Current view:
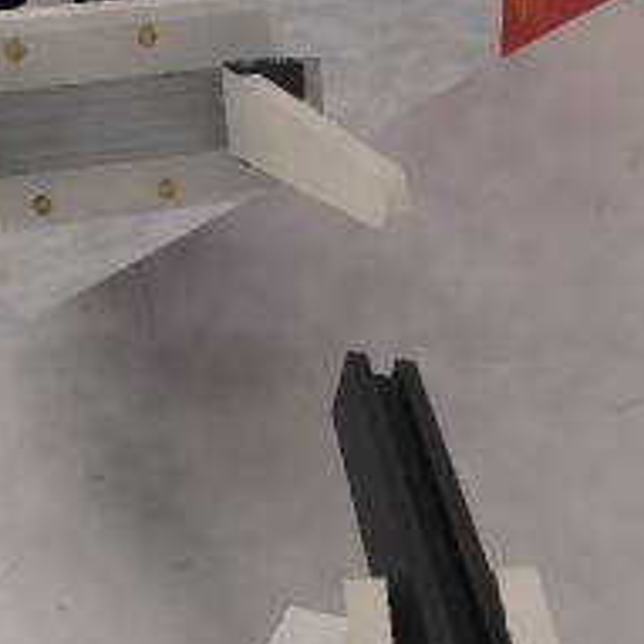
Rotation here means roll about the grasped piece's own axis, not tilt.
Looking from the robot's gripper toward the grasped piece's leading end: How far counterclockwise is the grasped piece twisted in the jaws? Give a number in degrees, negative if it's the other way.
-17
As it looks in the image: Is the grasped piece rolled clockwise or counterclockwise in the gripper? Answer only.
clockwise
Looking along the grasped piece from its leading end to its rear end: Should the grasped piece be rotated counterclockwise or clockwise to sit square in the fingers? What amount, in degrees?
clockwise, 17°
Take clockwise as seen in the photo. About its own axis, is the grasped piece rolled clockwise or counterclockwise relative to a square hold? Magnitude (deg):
clockwise, 17°
